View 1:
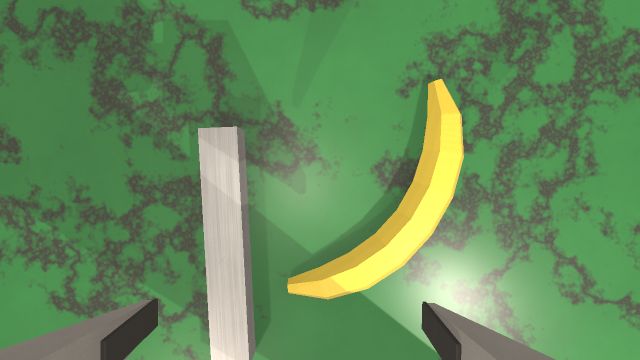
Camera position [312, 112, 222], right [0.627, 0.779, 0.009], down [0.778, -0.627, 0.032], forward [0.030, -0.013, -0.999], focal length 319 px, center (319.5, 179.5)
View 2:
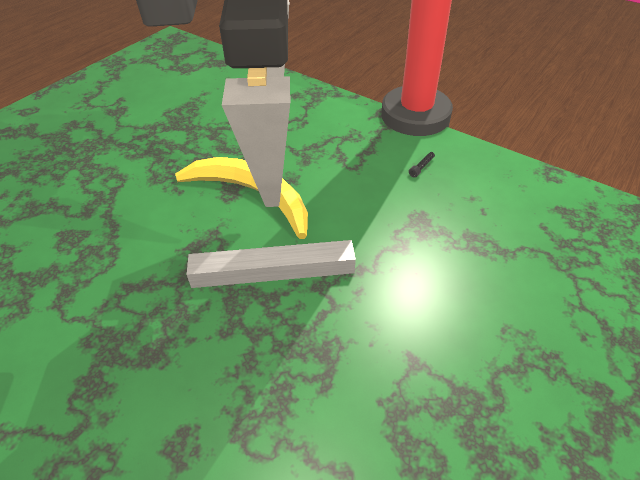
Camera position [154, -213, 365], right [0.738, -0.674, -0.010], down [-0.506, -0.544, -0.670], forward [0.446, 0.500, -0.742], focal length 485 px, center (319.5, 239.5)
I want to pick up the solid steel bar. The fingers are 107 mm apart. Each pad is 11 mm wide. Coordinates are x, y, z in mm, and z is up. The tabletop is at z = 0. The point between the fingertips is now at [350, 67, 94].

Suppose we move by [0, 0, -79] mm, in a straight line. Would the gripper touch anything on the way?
Yes

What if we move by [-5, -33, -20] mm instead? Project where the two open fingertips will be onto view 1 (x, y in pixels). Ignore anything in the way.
[119, 328] and [347, 330]

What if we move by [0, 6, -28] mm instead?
[196, 278] and [413, 281]

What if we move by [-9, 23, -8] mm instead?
[193, 254] and [443, 257]
